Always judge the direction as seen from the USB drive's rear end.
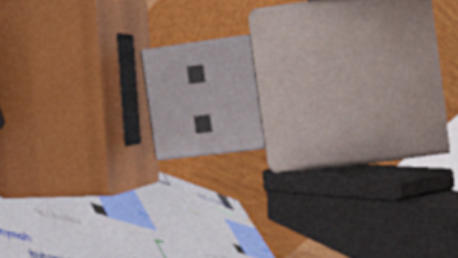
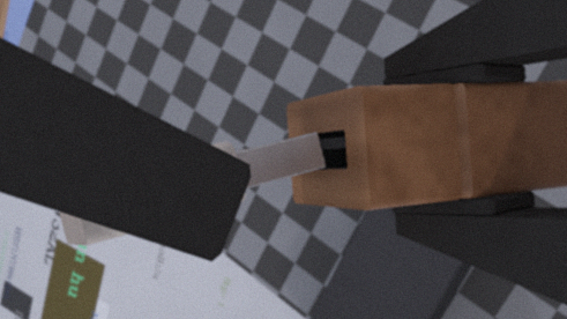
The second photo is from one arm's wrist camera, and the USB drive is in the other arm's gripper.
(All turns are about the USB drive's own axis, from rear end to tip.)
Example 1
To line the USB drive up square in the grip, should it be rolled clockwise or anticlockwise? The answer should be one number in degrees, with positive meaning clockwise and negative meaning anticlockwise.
+3.9

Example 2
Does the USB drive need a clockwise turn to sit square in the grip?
yes
